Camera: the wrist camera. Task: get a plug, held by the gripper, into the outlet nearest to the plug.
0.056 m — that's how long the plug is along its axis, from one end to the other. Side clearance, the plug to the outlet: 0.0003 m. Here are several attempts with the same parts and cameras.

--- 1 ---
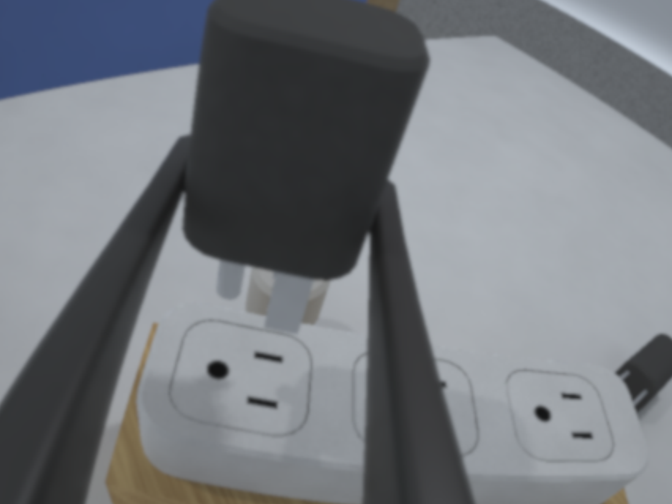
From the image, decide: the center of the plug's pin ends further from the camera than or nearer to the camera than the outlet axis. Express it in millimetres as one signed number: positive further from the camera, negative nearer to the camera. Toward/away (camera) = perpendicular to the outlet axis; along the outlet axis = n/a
0.0
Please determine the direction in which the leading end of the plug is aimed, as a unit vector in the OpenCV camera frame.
[-0.27, 0.78, 0.57]

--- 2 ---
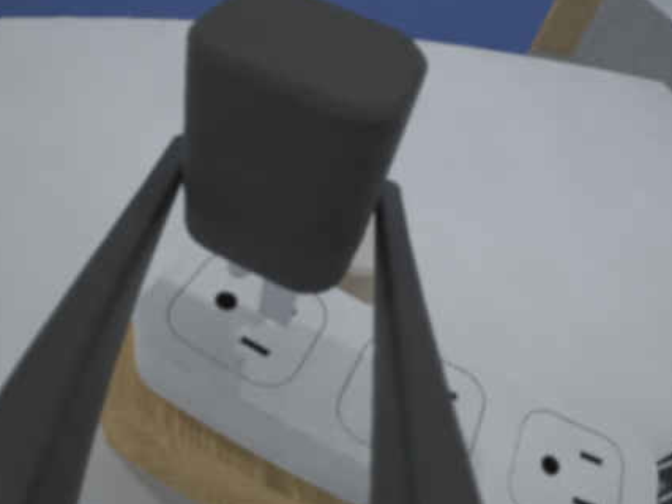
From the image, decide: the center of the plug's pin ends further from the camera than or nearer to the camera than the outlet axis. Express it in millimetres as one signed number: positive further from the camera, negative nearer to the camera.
-1.2
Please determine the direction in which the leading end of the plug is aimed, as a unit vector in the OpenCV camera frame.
[-0.24, 0.66, 0.71]

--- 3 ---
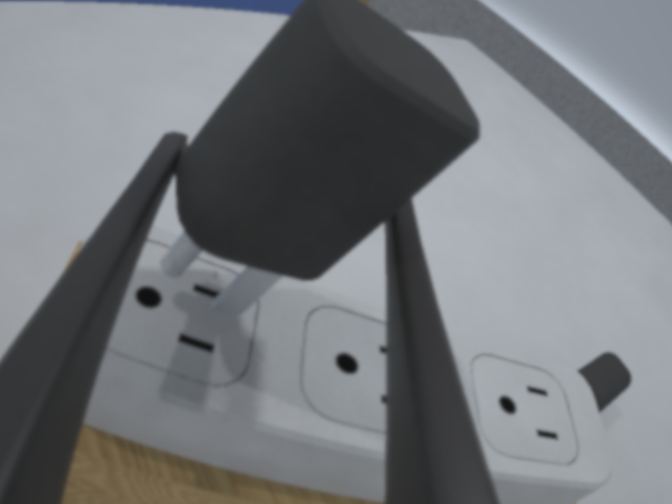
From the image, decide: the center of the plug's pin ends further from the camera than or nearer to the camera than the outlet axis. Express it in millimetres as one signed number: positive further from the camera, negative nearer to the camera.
4.8
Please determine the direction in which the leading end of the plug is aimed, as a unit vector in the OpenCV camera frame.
[-0.66, 0.61, 0.45]

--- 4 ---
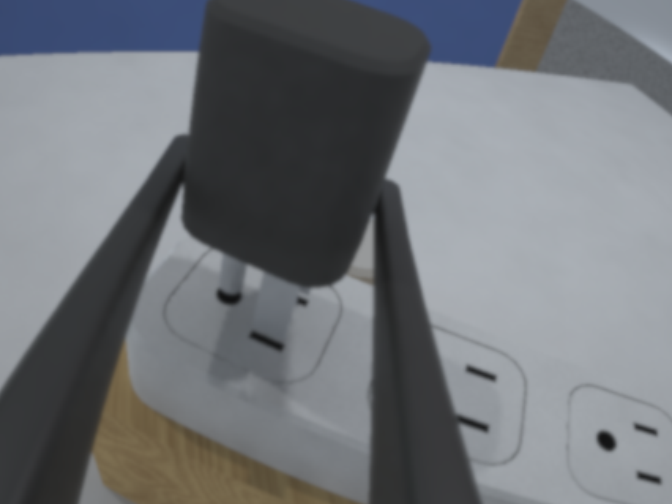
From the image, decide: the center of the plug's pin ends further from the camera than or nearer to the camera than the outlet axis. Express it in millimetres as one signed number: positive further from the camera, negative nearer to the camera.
0.2
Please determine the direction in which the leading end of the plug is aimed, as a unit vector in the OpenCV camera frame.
[-0.27, 0.78, 0.57]

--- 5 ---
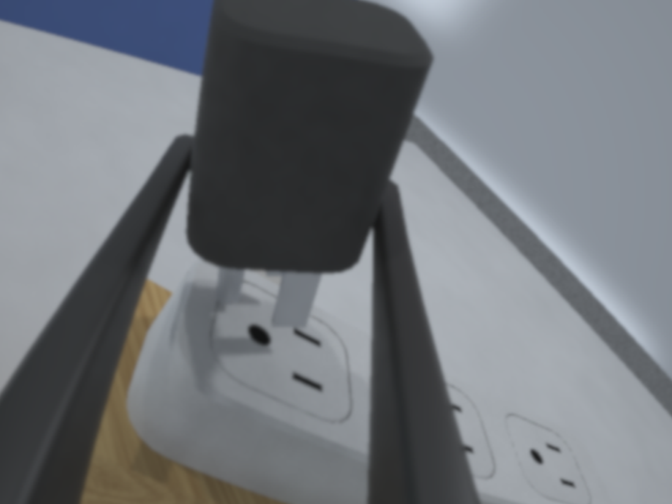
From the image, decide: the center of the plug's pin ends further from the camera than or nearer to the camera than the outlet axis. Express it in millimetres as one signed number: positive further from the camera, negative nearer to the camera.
0.9
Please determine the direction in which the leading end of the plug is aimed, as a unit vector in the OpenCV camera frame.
[-0.27, 0.78, 0.57]

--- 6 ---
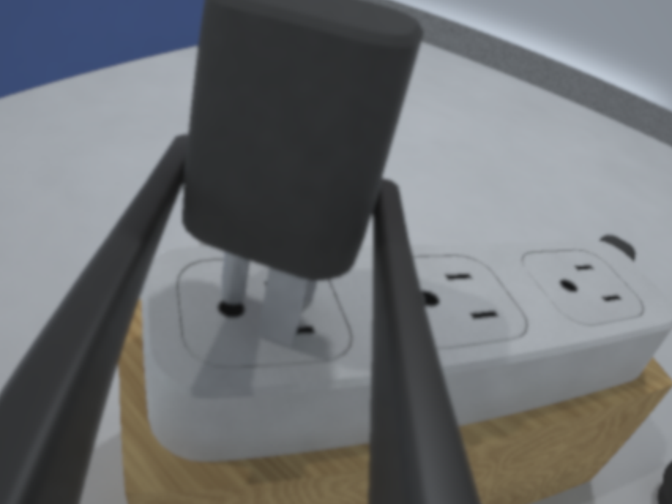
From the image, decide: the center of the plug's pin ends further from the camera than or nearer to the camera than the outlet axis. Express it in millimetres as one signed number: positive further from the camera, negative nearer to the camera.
-0.2
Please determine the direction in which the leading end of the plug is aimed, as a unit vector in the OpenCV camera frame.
[-0.24, 0.84, 0.48]
